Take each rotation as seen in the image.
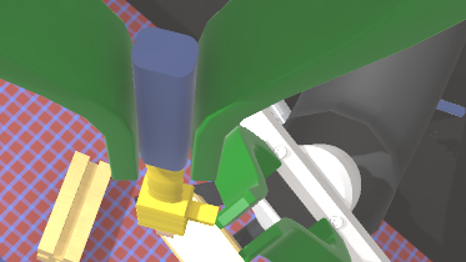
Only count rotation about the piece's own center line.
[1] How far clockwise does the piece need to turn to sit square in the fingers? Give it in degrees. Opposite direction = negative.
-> -15
